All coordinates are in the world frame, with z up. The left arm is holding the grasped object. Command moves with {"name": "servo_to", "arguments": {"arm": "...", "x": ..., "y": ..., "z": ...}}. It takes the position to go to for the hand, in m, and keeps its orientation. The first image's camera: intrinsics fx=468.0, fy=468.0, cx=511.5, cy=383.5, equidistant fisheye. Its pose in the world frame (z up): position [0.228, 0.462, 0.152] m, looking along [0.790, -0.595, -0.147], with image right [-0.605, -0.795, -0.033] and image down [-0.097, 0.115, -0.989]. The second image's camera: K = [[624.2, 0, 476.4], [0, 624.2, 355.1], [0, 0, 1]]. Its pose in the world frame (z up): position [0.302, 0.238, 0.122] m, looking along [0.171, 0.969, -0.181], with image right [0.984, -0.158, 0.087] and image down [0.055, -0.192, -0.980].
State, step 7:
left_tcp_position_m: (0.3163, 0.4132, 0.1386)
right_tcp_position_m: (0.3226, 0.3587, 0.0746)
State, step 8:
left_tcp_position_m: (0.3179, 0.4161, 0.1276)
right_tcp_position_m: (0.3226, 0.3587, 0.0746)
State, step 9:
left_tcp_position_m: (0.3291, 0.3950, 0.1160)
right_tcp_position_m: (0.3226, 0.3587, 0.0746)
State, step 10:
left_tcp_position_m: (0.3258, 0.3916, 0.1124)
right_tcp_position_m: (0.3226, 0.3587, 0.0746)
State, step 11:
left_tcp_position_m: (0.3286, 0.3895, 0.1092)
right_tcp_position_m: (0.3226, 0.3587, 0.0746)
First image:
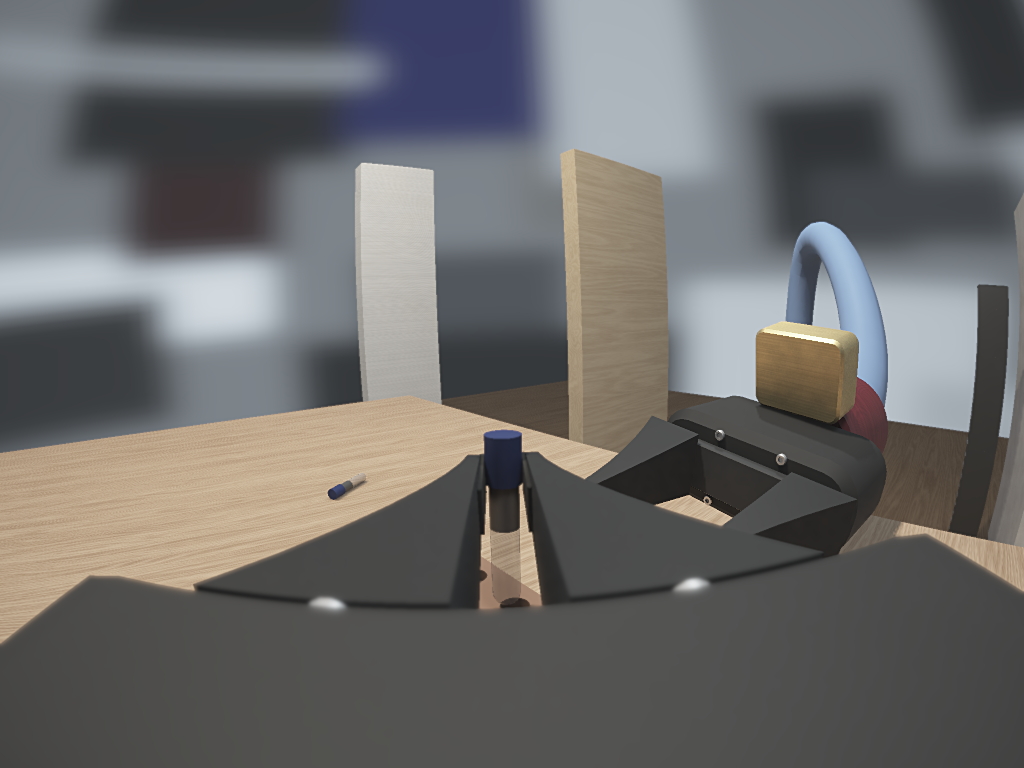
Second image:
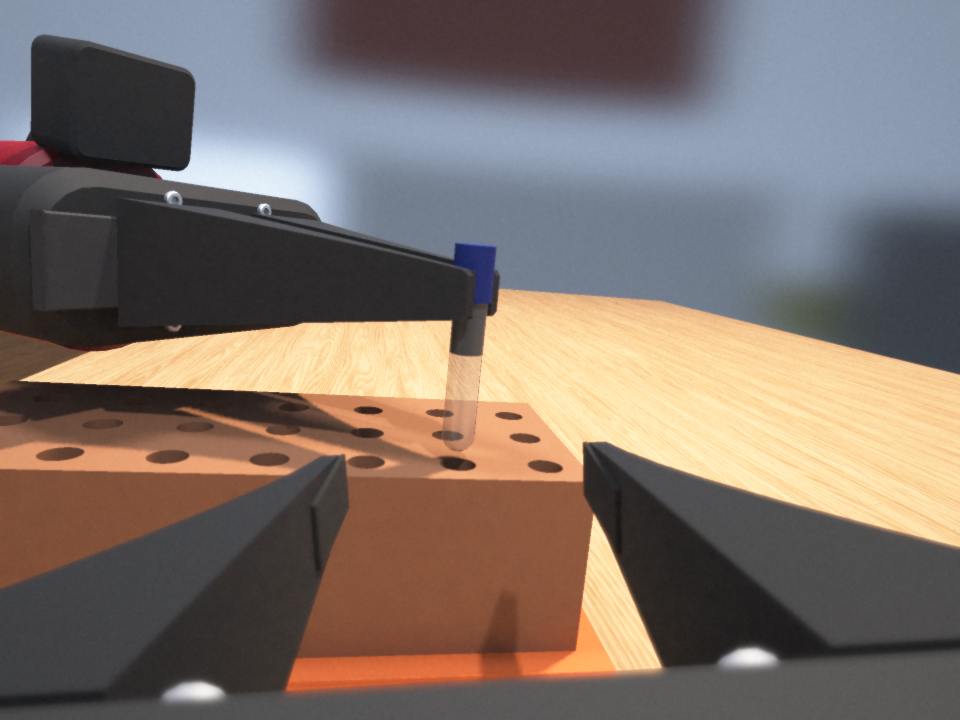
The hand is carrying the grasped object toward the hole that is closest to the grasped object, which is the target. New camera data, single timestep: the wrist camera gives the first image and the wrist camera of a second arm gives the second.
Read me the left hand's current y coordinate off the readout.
0.3895 m
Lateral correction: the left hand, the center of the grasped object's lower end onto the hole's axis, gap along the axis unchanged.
{"name": "servo_to", "arguments": {"arm": "left", "x": 0.3287, "y": 0.3865, "z": 0.1092}}
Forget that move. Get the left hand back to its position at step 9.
{"name": "servo_to", "arguments": {"arm": "left", "x": 0.3291, "y": 0.3950, "z": 0.1160}}
